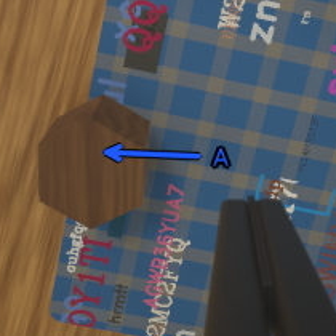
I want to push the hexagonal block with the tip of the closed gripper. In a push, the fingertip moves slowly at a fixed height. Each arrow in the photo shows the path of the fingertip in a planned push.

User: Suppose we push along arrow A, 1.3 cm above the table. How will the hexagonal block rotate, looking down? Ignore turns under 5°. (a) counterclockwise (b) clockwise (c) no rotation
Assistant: c
